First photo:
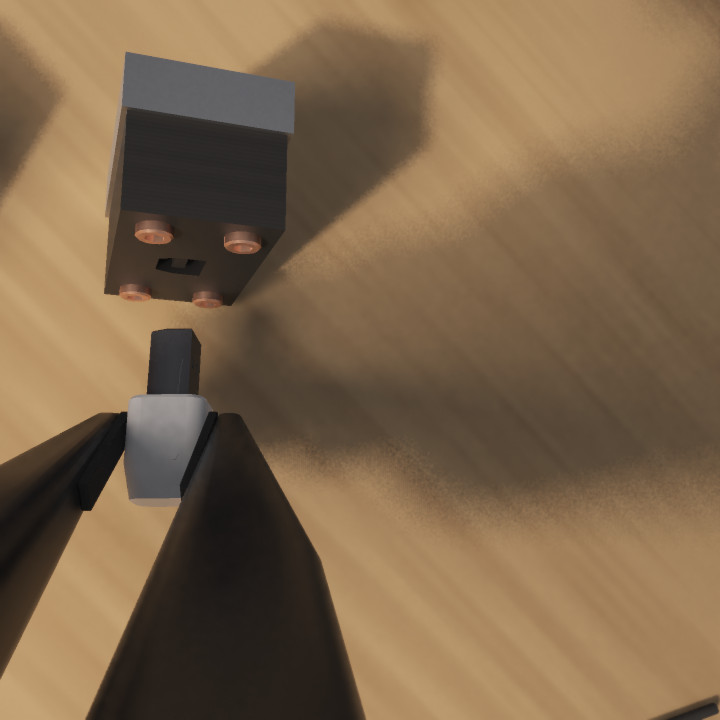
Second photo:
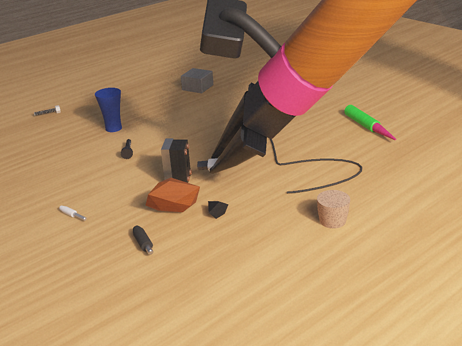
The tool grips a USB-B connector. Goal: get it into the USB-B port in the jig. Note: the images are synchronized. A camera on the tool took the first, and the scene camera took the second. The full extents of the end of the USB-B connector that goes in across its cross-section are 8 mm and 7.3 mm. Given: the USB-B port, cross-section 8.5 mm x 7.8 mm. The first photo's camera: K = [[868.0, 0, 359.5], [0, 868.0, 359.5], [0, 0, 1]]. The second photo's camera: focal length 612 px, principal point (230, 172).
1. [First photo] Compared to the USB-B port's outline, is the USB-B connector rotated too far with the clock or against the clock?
against
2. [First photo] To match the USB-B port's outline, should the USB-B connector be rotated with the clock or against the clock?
with
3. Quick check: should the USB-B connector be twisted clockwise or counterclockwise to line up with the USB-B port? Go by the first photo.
clockwise
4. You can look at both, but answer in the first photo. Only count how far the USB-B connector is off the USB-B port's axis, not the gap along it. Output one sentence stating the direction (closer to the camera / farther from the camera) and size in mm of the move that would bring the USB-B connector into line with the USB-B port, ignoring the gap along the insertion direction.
Move it 4.0 mm closer to the camera.
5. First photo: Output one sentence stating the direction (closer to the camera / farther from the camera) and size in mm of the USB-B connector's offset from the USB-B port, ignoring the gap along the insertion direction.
The USB-B connector is 4.0 mm farther from the camera.
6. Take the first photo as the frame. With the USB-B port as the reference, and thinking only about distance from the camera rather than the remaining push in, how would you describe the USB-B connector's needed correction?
Closer to the camera
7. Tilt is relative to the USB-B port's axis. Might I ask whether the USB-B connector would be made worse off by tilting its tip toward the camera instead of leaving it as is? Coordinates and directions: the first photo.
No
